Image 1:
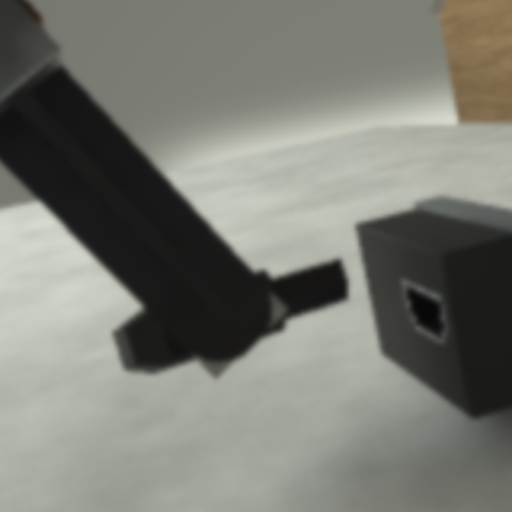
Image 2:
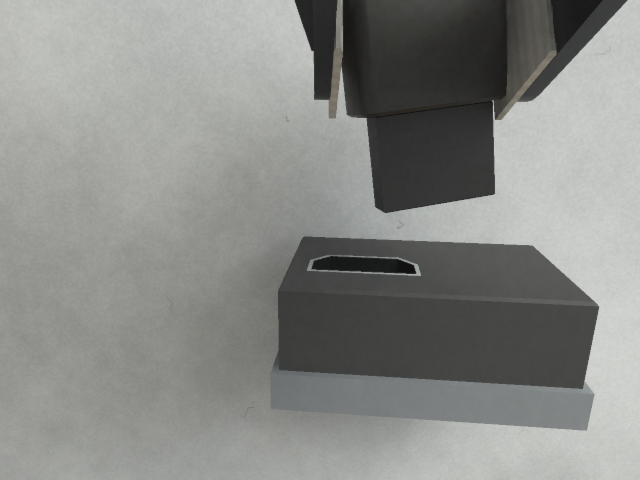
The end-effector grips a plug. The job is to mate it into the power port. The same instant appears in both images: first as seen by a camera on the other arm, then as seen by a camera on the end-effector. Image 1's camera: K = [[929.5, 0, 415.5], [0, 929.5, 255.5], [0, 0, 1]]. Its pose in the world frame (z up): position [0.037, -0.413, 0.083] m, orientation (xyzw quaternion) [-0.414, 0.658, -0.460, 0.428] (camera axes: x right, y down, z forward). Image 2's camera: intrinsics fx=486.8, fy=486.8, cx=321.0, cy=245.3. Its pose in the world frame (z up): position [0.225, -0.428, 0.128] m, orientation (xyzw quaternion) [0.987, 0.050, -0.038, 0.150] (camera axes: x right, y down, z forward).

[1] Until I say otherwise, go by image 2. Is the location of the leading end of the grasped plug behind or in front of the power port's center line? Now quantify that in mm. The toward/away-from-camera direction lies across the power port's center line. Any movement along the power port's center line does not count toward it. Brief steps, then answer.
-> Image 2: tip at (430, 200), power port at (363, 264)
Image 1: tip at (331, 284), power port at (425, 312)
Let g be the gap along the axis, d the offset away from image 2's camera, and s the offset to the right in image 2
s ≈ 12.6 mm
In image 2 it looks 12.7 mm out along the axis: 0.94 g + 0.33 d - 0.02 s = 12.7
In image 1 it looks -11.8 mm across the axis (down is positive): 0.94 d - 0.35 s = -11.8
Solving: g = 16.5 mm, d = -7.9 mm
=> in front, 7.9 mm
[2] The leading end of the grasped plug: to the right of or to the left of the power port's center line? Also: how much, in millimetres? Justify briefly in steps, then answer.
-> Tip at (430, 200), power port at (363, 264)
Gap along the axis ≈ 16.5 mm
Pushed straight in, it lands at (423, 281)
Its miss has a component of 61.3 px to the right
Scale that way ≈ 4.86 px/mm
Offset = 61.3 / 4.86 = 12.6 mm
=> right, 12.6 mm
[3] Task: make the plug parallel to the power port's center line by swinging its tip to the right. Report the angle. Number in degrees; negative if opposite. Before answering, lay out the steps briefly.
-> Tip at (430, 200)
30 mm back along its center line: (419, 28)
If it were straight, that would be at (444, 26)
The difference has a component of 25.2 px to the left
At about 5.97 px/mm, that's 25.2 / 5.97 = 4.2 mm
Its tail end leans asin(4.2 / 30) = 8° that way, so its tip points to the right
=> -8
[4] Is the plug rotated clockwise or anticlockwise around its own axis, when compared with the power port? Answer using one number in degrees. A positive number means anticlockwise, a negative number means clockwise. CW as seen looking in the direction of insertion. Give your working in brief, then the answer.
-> Across its tip, its midline runs from (376, 209) to (482, 191)
Matched to the power port, that would run from (374, 205) to (488, 193)
So it's rolled about 16° anticlockwise
=> 16
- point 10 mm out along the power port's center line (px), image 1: (383, 324)
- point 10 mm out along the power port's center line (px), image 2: (365, 219)
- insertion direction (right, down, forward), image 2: [-0.01, 0.96, 0.29]
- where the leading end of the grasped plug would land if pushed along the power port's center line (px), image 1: (399, 266)
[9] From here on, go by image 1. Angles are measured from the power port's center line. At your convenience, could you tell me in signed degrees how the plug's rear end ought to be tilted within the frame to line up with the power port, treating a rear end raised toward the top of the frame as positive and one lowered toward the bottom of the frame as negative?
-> +2°
